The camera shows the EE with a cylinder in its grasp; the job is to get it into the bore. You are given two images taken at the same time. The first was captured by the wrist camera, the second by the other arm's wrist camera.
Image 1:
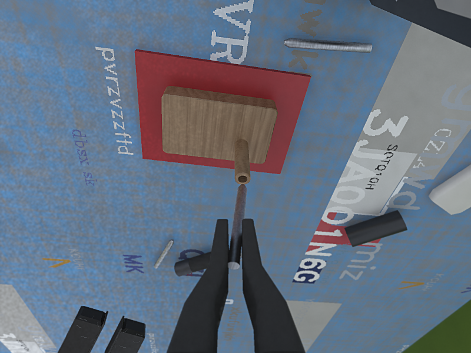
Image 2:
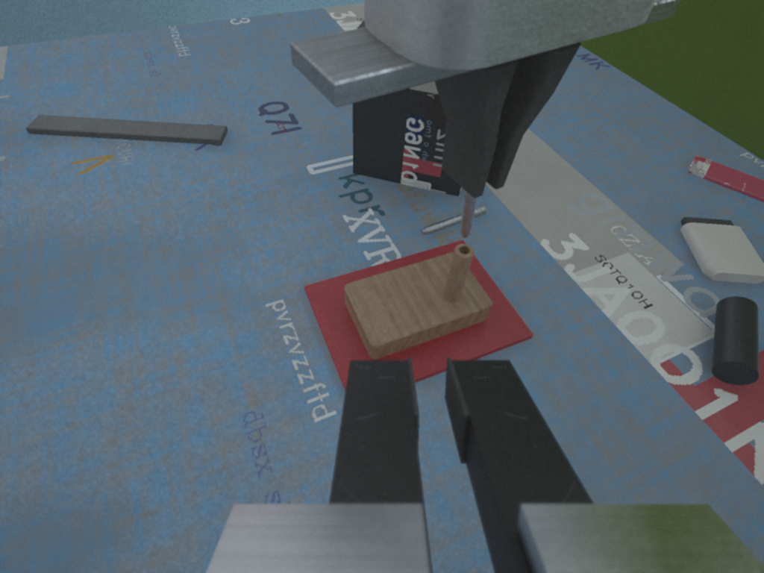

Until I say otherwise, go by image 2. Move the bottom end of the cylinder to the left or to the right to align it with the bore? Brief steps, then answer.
Leading end at (464, 236), bore at (464, 250)
Gap along the axis ≈ 7.4 mm
Pushed straight in, it lands at (461, 247)
Its miss has a component of 3.4 px to the left
Scale that way ≈ 2.23 px/mm
Offset = 3.4 / 2.23 = 1.5 mm
=> Right
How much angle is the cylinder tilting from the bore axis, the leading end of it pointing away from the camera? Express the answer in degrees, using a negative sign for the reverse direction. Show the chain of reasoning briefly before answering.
If it were straight, the cylinder would be seen about 47° from end-on
It's seen about 43° from end-on
Its back end leans 47 - 43 = 4° nearer to the camera, so its leading end points further from the camera
=> 4
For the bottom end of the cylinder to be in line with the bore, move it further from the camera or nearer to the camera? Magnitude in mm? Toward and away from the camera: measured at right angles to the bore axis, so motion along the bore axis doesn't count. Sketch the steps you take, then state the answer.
Image 2: leading end at (464, 236), bore at (464, 250)
Image 1: leading end at (242, 185), bore at (242, 179)
Let g be the gap along the axis, d the offset away from image 2's camera, and s the offset to the right in image 2
s ≈ -1.5 mm
In image 2 it looks 6.0 mm out along the axis: 0.71 g + 0.71 d = 6.0
In image 1 it looks 3.3 mm out along the axis: 0.64 g - 0.47 d + 0.6 s = 3.3
Solving: g = 7.4 mm, d = 1.1 mm
=> Nearer, 1.1 mm
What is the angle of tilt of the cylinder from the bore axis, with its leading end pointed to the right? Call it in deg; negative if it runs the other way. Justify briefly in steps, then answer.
Leading end at (464, 236)
20 mm back along its center line: (470, 202)
If it were straight, that would be at (474, 201)
The difference has a component of 3.9 px to the left
At about 2.49 px/mm, that's 3.9 / 2.49 = 1.6 mm
Its back end leans asin(1.6 / 20) = 5° that way, so its leading end points to the right
=> 5
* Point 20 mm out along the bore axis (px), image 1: (243, 205)
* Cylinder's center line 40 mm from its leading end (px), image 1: (235, 248)
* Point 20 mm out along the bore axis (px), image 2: (473, 217)
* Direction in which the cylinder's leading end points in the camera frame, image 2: [0.05, 0.59, 0.81]
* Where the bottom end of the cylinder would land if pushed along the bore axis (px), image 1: (242, 176)
